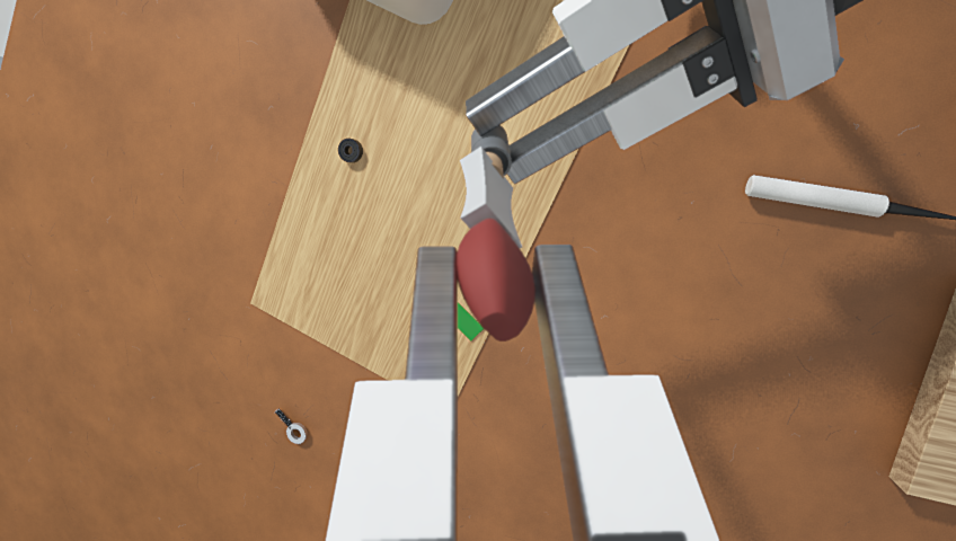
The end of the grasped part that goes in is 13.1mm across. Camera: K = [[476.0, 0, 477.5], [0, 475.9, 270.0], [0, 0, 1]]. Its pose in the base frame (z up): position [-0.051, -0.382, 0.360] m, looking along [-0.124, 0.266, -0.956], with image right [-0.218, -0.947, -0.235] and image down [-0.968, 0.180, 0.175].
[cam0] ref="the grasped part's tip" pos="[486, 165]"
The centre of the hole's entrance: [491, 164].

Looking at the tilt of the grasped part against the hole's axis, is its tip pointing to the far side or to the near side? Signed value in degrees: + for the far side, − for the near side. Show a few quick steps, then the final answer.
If it were straight, the grasped part would be seen about 30° from end-on
It's seen about 30° from end-on
Its tail end leans 30 - 30 = 0°
=> 0

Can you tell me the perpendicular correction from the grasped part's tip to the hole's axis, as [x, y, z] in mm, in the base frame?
[-2.6, -1.6, -2.0]

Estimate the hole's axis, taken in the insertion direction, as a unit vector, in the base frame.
[0.57, 0.10, -0.82]

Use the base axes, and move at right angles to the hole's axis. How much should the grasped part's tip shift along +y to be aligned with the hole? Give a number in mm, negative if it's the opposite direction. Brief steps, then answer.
Move right ≈ 2.3 mm, along [-0.12, -0.97, -0.21]
Move to the far side ≈ 2.9 mm, along [-0.81, 0.22, -0.54]
y: 2.3 × -0.97 + 2.9 × 0.22 = -1.6 mm
=> -1.6

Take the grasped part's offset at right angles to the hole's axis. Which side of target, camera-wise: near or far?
Near.

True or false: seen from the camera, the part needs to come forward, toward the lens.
False
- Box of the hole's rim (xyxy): [475, 148, 508, 178]
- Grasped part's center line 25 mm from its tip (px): [489, 198]
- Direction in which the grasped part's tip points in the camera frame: [-0.03, -0.68, 0.74]
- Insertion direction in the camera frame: [-0.03, -0.68, 0.74]

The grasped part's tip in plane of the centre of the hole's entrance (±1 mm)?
No
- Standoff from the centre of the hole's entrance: 5.8 mm
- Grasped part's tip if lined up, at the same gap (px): [492, 170]
